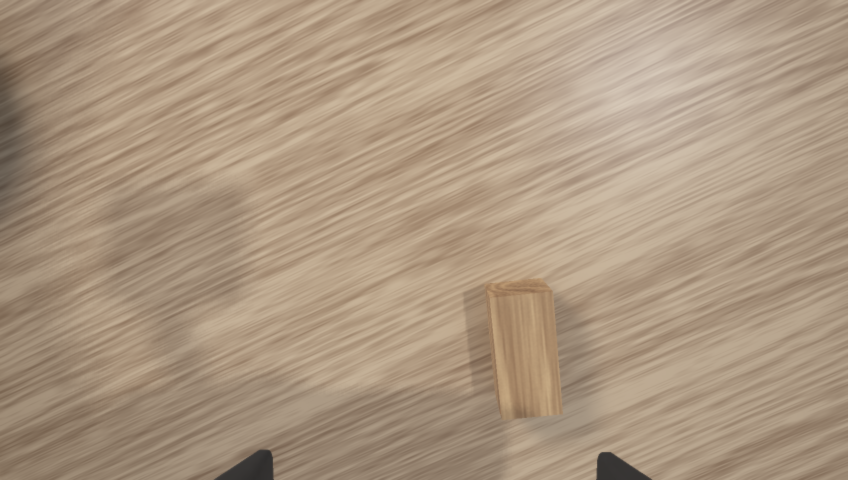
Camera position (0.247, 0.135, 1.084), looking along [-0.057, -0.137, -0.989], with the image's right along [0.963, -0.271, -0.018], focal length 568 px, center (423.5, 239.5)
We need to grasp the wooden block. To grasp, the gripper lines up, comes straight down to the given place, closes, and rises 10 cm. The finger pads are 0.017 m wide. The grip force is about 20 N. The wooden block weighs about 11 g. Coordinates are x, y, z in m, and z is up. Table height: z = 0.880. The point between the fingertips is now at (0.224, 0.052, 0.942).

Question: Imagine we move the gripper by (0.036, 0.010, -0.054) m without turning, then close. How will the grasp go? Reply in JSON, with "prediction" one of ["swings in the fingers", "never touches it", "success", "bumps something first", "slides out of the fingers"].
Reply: {"prediction": "success"}

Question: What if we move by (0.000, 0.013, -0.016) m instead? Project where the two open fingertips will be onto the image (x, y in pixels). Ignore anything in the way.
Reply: (275, 408) and (570, 410)

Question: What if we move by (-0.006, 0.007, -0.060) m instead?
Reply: (298, 375) and (530, 376)

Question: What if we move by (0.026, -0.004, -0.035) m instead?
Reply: (380, 408) and (644, 409)
